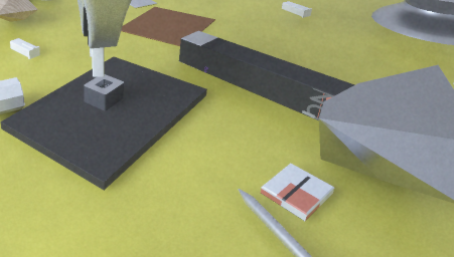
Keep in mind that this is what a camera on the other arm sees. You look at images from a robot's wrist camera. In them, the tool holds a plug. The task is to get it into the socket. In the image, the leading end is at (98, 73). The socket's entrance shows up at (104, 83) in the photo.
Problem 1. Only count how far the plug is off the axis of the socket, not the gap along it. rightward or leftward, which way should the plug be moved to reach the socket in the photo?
rightward
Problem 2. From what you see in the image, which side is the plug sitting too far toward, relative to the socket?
The left
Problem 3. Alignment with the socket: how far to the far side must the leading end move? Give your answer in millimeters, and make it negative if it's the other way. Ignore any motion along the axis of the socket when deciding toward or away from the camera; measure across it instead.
1.7
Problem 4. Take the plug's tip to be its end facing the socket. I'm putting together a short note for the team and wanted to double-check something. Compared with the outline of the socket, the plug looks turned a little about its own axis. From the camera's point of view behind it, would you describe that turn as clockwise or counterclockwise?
Counterclockwise
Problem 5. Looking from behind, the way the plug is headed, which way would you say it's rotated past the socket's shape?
Counterclockwise.
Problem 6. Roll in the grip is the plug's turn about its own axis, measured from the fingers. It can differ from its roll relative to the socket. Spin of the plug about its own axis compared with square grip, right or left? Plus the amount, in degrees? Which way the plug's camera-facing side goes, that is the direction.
Can't tell exactly from this view: somewhere between 35° left and 3° left. A closer look or another angle would help.
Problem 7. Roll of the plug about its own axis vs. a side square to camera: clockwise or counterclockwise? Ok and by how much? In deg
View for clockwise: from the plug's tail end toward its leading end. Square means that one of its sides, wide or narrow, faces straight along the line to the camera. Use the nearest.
Unclear from this view: probably between 12° clockwise and 20° counterclockwise. A closer look or another angle would help.
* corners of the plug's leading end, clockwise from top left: (93, 69), (104, 69), (104, 76), (92, 77)
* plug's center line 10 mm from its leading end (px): (98, 59)
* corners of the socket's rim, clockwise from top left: (94, 84), (103, 78), (113, 82), (104, 88)
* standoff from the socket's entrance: 8.9 mm
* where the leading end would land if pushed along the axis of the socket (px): (98, 85)
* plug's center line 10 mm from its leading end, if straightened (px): (98, 59)
